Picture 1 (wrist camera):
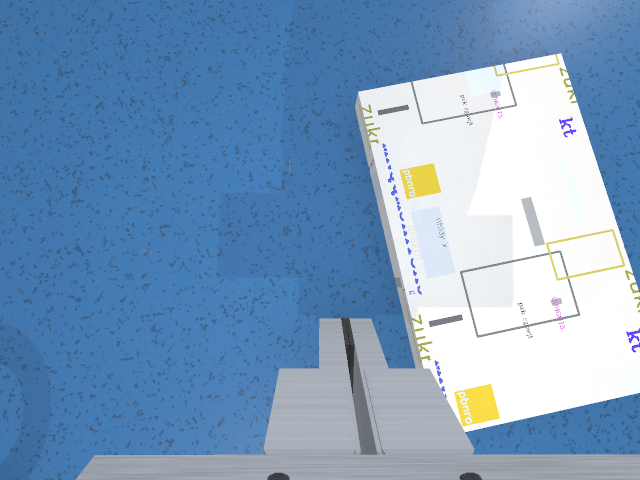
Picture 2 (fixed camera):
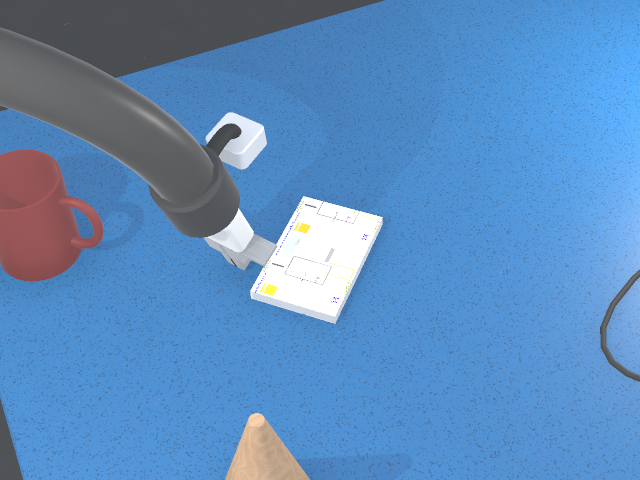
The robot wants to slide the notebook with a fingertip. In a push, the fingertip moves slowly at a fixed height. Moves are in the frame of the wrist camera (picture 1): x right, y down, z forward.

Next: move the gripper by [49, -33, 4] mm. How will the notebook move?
It slides along with almost no turn.

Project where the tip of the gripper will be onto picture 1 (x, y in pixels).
[467, 255]

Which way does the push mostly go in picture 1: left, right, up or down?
right
